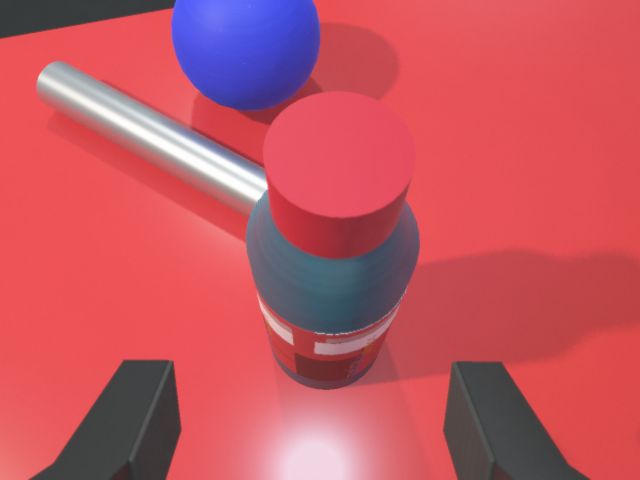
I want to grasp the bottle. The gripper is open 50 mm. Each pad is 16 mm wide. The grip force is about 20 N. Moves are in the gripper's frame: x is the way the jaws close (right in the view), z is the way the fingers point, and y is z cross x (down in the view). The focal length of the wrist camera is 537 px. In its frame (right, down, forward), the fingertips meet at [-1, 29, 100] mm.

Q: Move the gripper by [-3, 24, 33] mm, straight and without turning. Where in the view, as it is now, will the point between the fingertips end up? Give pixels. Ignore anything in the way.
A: [301, 386]

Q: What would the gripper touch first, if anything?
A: Nothing
